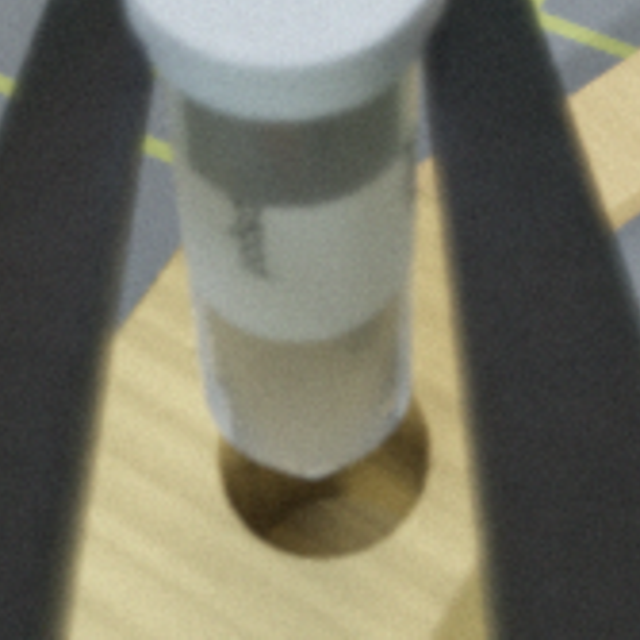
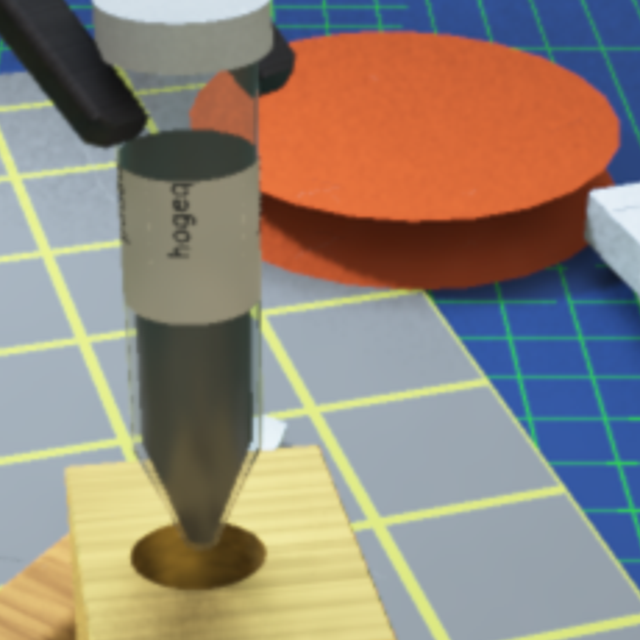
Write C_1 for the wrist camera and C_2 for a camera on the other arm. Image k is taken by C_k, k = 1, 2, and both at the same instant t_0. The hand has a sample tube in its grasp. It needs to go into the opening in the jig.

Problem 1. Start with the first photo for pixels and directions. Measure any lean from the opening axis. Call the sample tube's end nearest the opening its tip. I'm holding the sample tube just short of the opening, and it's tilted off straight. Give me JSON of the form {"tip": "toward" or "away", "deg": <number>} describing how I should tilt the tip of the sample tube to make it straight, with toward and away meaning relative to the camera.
{"tip": "away", "deg": 2}
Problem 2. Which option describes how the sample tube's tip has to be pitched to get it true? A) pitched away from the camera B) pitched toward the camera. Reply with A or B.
A
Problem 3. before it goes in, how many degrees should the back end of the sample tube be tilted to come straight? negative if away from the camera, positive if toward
+2°
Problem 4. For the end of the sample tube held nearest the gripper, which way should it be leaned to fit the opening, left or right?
left
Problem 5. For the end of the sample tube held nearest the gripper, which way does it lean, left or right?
right
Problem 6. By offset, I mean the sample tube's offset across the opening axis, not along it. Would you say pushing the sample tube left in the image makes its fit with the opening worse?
Yes
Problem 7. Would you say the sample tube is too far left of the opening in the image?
Yes
